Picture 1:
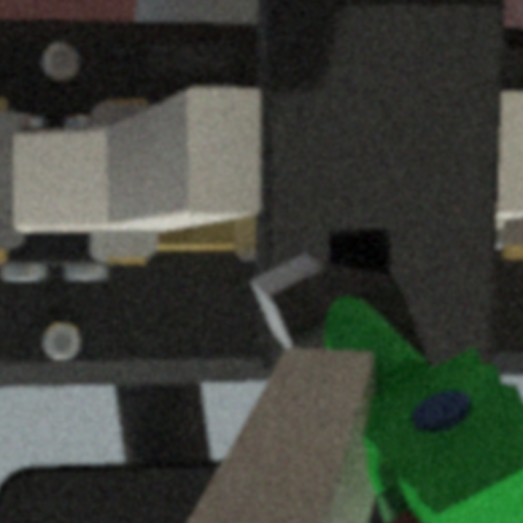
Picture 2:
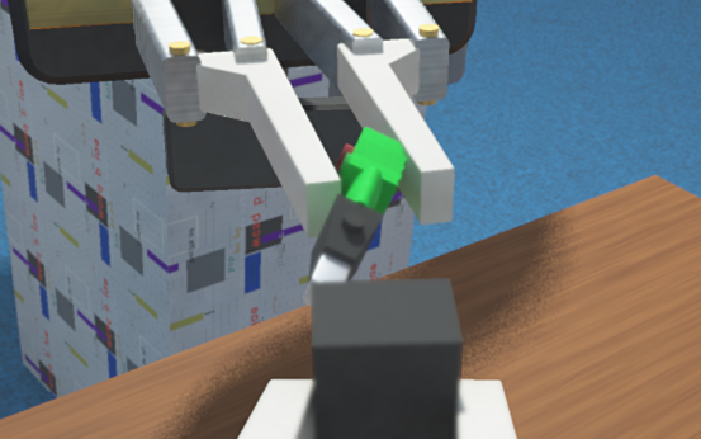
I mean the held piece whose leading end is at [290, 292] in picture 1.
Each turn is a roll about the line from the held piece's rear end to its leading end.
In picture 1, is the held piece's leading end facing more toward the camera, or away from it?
Away

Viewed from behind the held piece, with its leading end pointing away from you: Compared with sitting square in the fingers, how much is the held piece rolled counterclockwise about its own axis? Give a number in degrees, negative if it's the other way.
21.9

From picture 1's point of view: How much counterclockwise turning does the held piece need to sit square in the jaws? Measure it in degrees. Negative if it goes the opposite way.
-21.9
